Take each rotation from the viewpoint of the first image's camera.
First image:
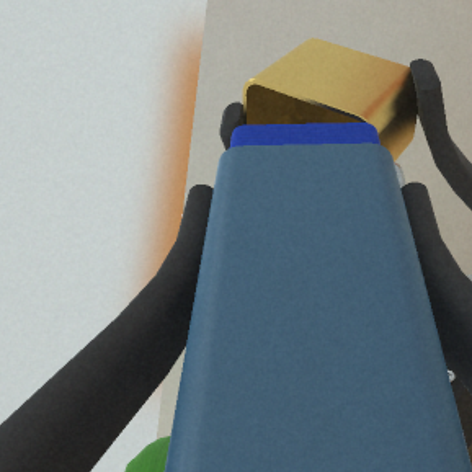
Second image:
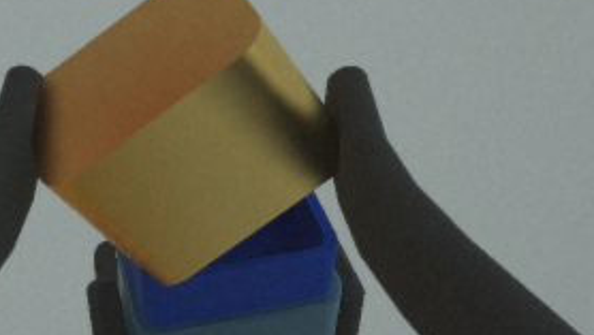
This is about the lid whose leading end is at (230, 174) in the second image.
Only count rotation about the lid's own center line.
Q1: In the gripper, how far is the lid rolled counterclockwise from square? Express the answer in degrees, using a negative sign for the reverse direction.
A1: -20

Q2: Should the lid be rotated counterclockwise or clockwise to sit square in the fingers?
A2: Counterclockwise
